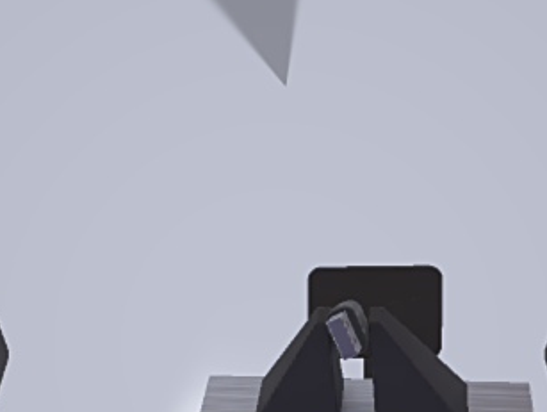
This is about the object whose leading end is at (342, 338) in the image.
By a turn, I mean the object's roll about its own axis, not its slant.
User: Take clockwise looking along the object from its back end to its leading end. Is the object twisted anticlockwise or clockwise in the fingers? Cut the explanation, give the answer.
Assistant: clockwise

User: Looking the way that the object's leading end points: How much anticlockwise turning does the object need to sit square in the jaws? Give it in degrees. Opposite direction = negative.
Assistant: 24

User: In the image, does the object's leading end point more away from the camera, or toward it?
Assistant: toward

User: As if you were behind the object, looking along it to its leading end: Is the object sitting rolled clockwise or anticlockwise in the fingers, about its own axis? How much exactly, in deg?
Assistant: clockwise, 24°

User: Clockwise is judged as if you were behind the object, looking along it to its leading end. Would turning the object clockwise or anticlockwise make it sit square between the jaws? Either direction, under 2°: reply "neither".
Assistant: anticlockwise
